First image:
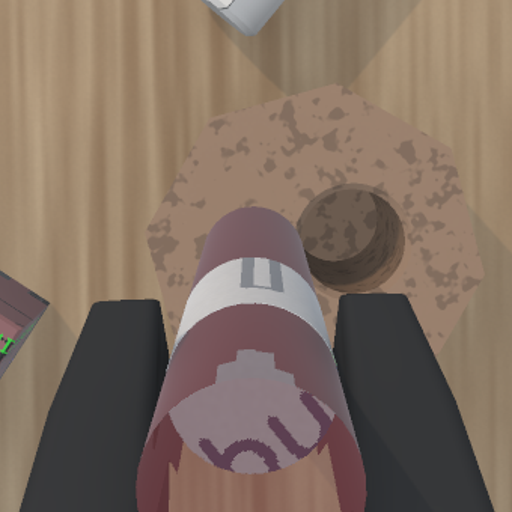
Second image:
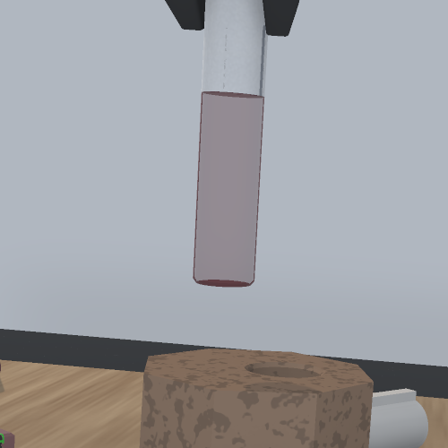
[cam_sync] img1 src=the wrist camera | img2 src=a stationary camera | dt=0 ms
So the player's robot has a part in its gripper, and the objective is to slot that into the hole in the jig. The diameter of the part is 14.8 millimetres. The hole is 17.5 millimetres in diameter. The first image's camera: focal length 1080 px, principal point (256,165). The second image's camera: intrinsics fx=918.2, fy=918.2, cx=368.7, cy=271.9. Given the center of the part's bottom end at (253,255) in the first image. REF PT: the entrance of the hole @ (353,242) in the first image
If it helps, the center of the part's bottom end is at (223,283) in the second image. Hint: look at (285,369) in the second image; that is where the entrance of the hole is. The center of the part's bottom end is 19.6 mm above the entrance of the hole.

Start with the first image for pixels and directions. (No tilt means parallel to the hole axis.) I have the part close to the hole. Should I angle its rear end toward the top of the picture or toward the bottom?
Top
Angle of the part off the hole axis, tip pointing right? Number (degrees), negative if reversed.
0
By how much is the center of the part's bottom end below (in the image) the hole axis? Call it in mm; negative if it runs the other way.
-0.4
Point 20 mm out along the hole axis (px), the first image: (366,258)
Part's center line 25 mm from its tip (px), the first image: (253,289)
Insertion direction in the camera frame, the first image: [-0.01, -0.05, 1.00]
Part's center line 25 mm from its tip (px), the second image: (228,179)
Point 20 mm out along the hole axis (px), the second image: (291,287)
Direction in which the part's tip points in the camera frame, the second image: [-0.07, 0.99, 0.11]
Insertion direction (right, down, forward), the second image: [-0.07, 0.99, 0.07]
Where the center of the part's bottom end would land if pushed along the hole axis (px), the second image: (218,363)
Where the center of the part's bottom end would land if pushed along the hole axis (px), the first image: (253,239)
